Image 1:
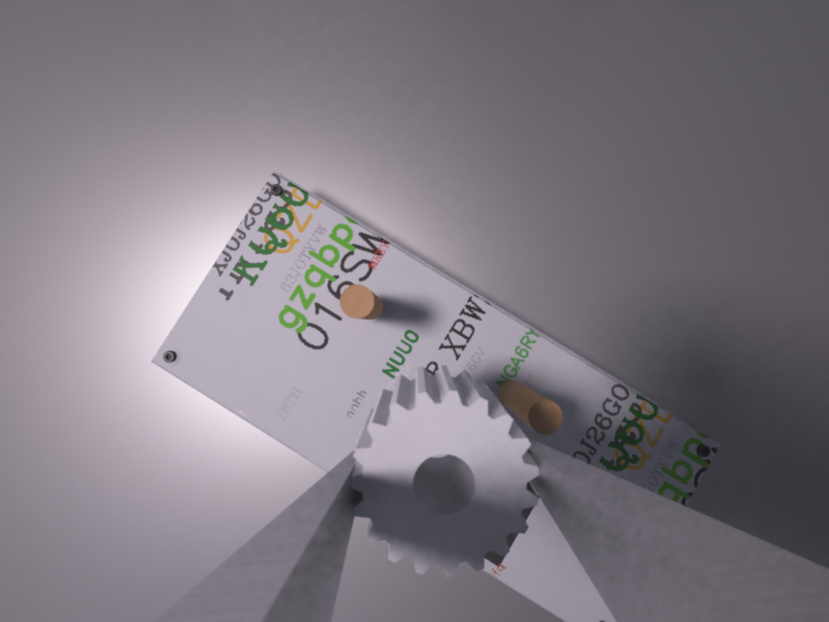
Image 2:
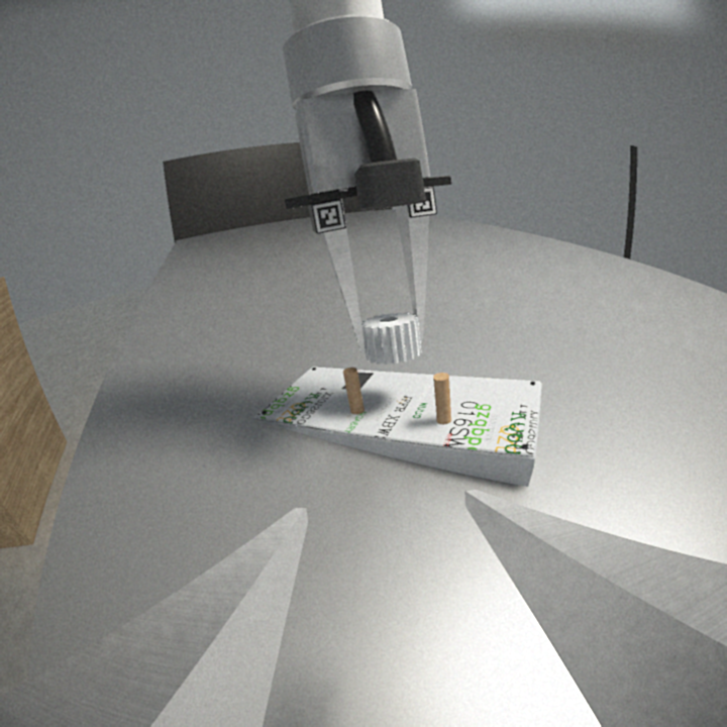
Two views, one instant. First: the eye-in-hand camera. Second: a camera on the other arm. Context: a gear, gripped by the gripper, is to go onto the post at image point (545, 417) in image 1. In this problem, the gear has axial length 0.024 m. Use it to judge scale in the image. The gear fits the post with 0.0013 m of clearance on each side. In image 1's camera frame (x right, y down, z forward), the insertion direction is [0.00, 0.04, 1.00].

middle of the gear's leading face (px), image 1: (436, 434)
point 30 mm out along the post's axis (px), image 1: (607, 460)
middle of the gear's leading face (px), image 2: (393, 354)
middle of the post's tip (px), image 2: (349, 370)
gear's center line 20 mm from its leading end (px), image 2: (389, 325)
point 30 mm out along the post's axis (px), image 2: (341, 327)
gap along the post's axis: 4.0 mm
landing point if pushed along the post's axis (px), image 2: (394, 359)
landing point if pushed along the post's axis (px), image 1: (435, 430)

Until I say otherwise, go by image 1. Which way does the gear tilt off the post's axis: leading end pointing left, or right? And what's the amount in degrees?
right, 1.0 degrees

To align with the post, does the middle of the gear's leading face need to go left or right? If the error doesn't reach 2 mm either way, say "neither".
right

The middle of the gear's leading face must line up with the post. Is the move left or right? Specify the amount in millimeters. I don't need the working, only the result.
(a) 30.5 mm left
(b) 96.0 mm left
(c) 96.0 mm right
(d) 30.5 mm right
d

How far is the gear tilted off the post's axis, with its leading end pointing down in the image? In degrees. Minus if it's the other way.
-4.8

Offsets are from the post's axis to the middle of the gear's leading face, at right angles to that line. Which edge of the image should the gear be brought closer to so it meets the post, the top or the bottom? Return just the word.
top

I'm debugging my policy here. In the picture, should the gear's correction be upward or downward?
Upward

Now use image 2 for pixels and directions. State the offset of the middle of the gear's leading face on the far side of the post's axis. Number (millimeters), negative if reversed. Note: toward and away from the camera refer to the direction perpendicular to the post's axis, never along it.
+5.3
